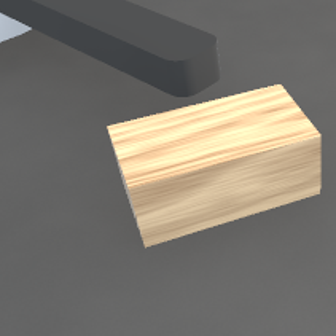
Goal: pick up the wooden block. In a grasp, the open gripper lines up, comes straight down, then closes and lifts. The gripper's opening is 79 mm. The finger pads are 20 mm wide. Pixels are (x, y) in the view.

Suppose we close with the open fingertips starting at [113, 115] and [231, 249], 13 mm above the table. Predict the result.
It's held firmly, and lifts cleanly.
